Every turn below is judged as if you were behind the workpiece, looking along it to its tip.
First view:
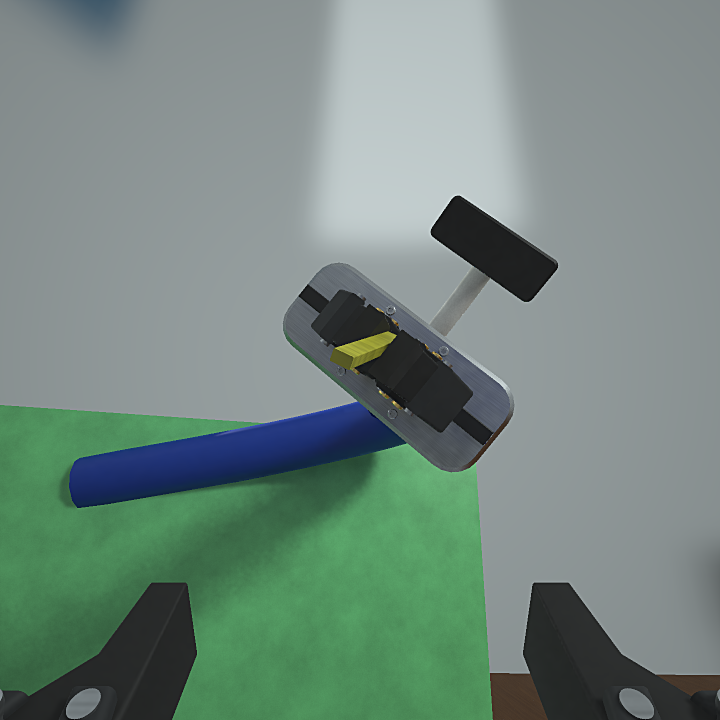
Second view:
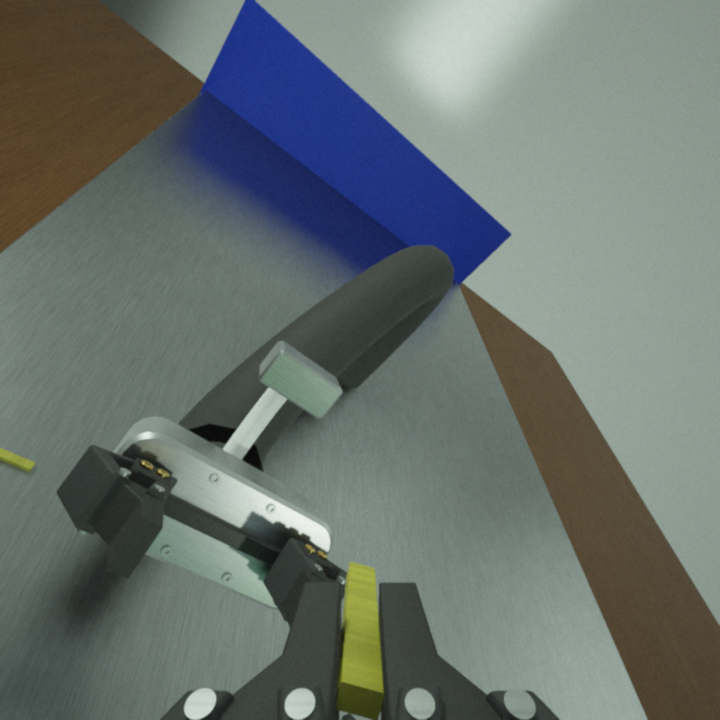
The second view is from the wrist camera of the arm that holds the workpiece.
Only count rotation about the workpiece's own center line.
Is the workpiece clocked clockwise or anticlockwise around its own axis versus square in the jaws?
clockwise
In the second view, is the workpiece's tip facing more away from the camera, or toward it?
away
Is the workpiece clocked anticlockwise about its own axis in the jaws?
no
